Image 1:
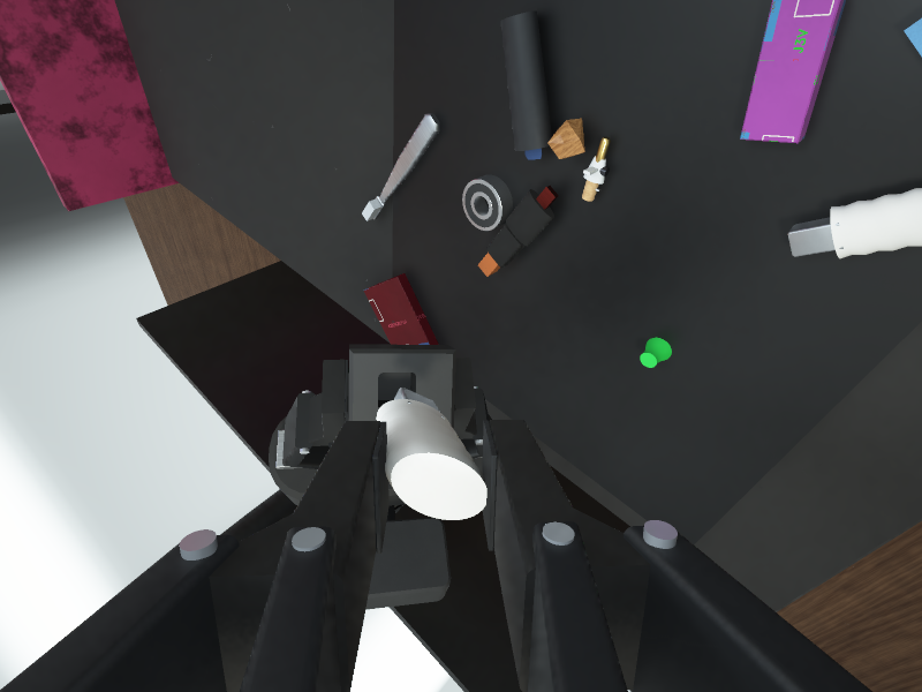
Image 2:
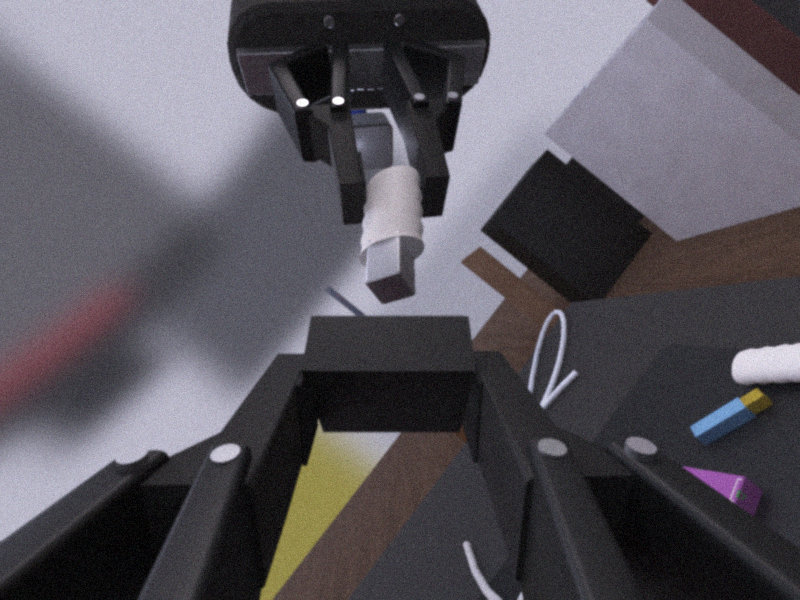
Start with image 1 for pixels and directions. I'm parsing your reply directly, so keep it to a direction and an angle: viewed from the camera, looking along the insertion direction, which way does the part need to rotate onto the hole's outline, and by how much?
counterclockwise 25°
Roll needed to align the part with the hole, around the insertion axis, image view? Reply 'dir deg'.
ccw 25
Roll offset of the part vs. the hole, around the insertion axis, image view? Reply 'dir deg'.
cw 25
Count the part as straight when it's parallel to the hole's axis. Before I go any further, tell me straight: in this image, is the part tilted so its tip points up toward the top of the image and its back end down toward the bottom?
Yes
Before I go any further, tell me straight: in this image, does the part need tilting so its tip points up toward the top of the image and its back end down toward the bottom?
No
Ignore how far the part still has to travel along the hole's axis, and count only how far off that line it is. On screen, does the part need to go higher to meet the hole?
Yes
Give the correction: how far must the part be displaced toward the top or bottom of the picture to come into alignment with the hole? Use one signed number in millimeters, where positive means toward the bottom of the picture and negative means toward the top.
-2 mm
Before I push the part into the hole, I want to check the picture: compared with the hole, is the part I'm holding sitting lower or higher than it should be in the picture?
lower
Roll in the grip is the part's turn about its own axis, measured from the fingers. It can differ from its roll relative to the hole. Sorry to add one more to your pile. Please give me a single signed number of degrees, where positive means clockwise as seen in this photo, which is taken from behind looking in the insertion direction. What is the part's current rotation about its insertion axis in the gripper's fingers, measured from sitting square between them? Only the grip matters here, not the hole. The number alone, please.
27
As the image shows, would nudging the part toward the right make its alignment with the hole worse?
Yes
